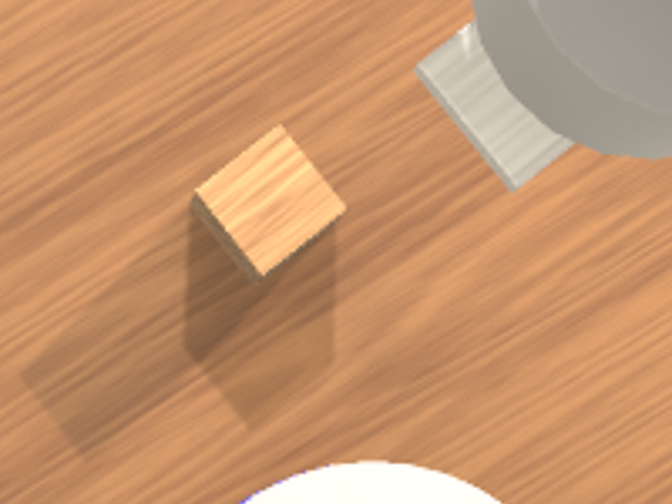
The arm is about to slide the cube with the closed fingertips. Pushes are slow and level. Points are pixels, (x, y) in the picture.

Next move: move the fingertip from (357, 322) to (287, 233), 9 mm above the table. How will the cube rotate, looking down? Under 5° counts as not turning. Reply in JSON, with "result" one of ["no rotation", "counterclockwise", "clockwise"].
{"result": "no rotation"}
